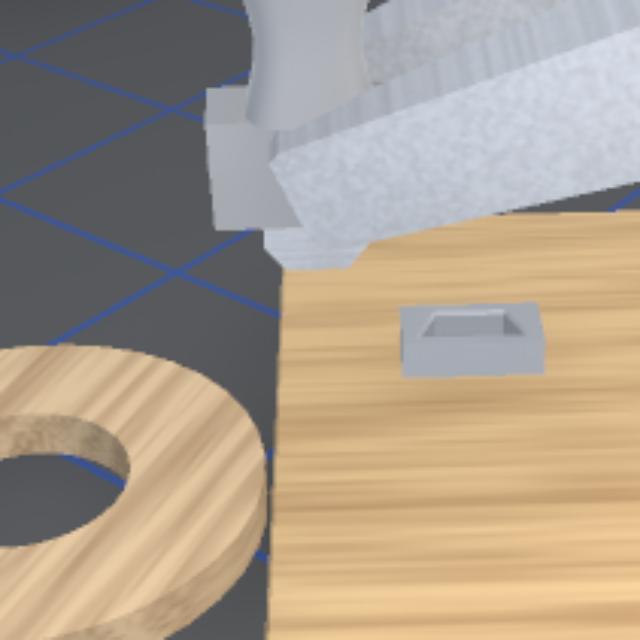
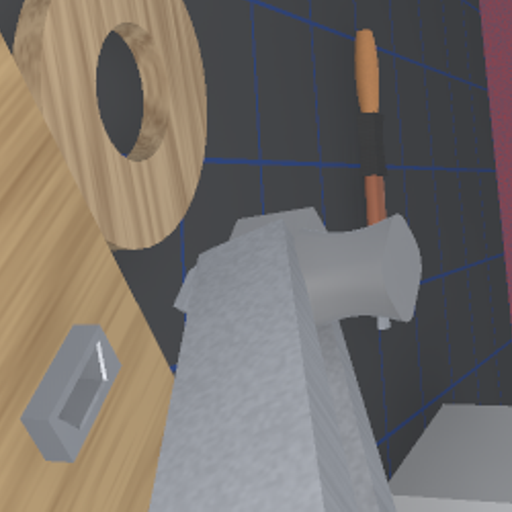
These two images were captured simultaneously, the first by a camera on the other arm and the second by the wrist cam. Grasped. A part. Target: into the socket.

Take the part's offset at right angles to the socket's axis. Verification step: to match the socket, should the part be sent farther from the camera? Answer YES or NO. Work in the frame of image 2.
NO
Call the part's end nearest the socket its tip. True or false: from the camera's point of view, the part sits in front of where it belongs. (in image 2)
False
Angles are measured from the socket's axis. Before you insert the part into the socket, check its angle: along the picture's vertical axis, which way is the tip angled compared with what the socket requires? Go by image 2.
Down
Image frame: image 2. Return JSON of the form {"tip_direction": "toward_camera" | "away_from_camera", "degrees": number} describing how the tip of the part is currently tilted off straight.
{"tip_direction": "away_from_camera", "degrees": 6}
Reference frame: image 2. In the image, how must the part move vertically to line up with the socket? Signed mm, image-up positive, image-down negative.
-12.6 mm
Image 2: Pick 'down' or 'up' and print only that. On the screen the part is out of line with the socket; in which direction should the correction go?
down
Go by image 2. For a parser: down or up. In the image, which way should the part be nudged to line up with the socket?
down
